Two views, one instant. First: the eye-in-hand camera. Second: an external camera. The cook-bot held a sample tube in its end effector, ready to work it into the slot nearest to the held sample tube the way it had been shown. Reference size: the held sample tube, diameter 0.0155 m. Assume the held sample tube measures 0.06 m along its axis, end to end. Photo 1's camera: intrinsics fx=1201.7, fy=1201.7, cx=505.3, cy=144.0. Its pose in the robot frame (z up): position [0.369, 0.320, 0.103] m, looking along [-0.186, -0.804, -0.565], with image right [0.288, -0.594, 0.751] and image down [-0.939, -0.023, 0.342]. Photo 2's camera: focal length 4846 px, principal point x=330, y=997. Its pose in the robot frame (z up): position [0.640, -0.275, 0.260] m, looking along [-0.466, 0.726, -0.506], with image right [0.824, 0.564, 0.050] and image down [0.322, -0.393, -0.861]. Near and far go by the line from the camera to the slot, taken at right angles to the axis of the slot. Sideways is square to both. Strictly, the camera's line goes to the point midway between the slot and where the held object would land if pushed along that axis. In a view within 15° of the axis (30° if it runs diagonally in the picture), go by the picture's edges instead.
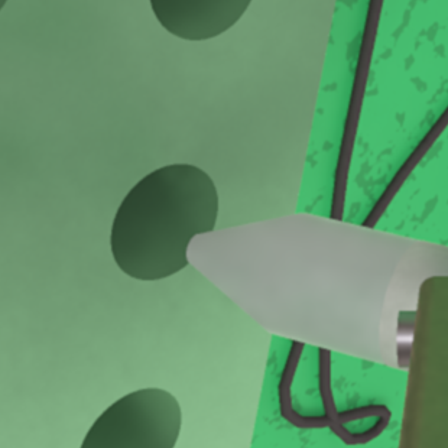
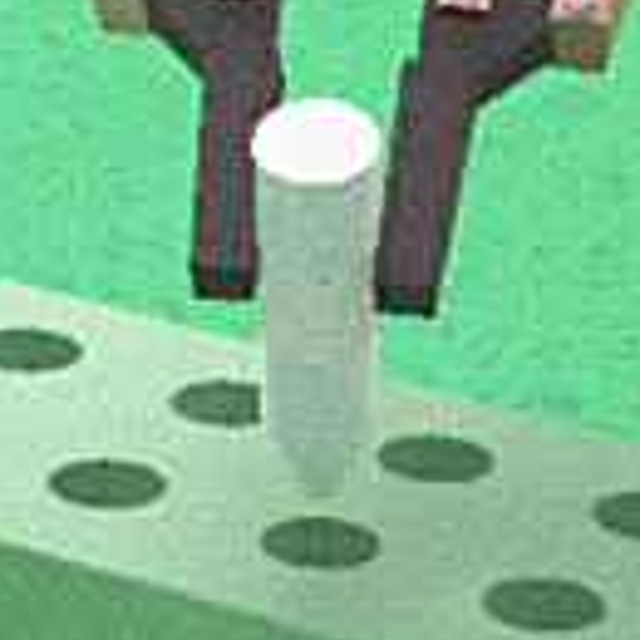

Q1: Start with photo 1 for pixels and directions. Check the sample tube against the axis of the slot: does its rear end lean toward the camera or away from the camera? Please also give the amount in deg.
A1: 13 degrees away

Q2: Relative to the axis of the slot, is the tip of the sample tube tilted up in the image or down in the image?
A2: Down
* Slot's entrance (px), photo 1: x=166, y=222
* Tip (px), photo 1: x=195, y=248
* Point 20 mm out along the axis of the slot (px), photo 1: x=263, y=284
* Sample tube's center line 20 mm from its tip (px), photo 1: x=333, y=284
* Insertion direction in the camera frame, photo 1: [-0.75, -0.34, 0.57]
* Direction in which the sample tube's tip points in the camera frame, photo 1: [-0.93, -0.19, 0.31]
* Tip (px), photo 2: x=321, y=491
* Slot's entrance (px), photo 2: x=321, y=543
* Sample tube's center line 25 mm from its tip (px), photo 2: x=319, y=352
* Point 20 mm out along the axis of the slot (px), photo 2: x=328, y=405
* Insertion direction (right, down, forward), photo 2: [-0.05, 0.86, 0.51]
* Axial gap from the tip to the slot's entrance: 7.2 mm
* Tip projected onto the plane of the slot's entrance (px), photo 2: x=319, y=540
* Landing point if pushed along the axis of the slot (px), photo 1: x=162, y=227

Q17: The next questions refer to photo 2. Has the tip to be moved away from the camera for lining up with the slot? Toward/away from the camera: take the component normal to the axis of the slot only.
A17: No

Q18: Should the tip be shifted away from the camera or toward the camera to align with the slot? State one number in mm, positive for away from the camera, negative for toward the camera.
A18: -0.8
